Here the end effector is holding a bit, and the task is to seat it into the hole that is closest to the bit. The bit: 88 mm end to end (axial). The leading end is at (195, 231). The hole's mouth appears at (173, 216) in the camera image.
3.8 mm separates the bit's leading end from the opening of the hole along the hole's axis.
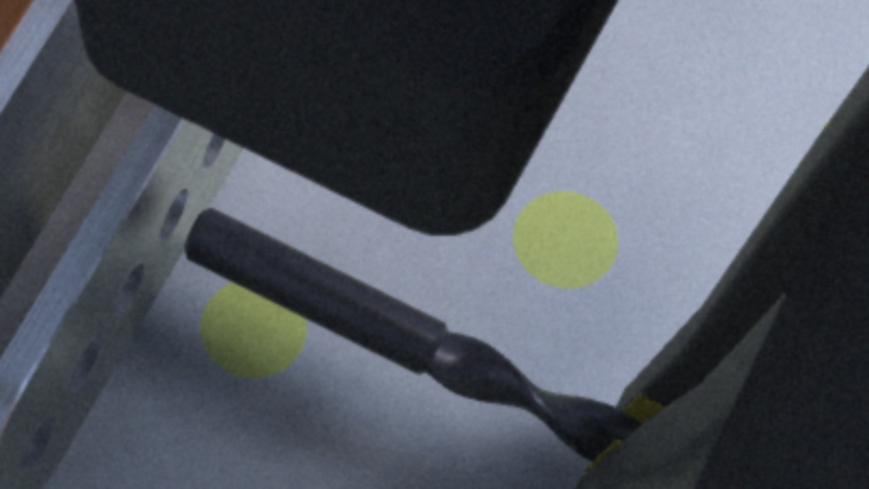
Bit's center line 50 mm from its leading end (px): (502, 384)
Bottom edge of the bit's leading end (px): (185, 252)
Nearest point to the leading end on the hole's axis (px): (196, 227)
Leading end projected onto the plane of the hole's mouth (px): (172, 220)

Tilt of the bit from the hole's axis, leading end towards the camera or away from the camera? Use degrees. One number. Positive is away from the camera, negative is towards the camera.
0
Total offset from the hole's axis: 0.8 mm
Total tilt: 0°
